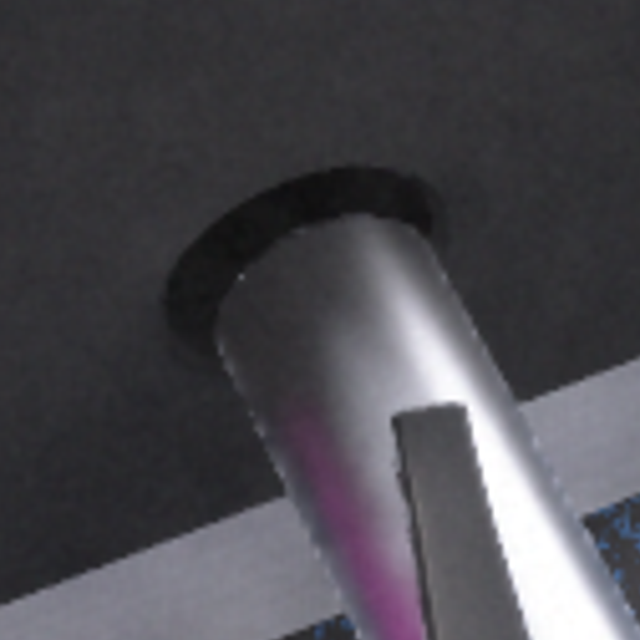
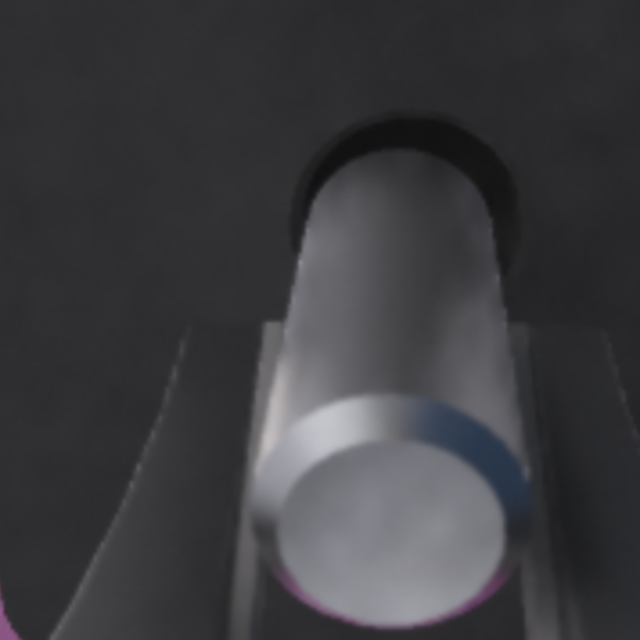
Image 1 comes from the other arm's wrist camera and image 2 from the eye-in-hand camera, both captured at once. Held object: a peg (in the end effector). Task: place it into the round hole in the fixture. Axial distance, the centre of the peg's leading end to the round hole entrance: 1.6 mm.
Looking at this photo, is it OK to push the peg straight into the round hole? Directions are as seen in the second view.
Yes. It's lined up and straight, so slide it straight in.
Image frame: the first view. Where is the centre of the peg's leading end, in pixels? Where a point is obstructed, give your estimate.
x=315, y=280
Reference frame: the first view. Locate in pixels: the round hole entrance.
x=305, y=277
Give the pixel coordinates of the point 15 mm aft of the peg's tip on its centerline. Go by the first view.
x=390, y=424
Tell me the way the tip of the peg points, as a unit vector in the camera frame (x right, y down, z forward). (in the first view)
[-0.44, -0.78, 0.45]
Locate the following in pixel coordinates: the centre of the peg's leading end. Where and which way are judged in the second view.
x=399, y=230
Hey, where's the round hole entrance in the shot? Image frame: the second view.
x=411, y=227
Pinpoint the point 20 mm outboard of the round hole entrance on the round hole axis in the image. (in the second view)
x=413, y=311
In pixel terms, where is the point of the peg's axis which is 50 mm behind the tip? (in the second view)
x=391, y=516
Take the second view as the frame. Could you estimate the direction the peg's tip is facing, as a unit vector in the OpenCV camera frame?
[0.00, -0.47, 0.88]
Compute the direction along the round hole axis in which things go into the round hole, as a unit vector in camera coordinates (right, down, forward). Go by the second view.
[-0.01, -0.47, 0.88]
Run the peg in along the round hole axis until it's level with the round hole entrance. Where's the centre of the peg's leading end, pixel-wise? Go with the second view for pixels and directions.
x=399, y=224
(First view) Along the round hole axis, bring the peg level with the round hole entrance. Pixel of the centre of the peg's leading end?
x=308, y=266
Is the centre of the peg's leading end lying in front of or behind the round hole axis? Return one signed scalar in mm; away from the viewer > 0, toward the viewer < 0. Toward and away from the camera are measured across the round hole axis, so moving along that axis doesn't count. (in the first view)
-1.2
